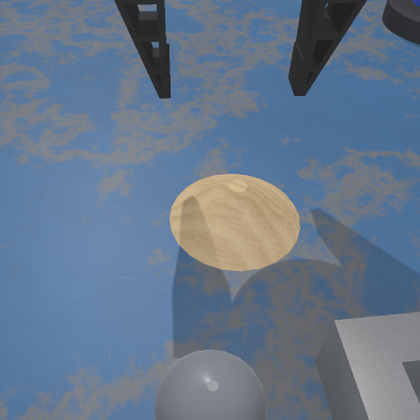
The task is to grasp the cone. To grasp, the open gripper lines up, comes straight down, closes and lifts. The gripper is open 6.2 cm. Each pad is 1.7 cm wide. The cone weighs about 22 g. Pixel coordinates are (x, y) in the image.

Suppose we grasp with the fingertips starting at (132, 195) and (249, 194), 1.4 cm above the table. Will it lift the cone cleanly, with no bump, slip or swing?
No
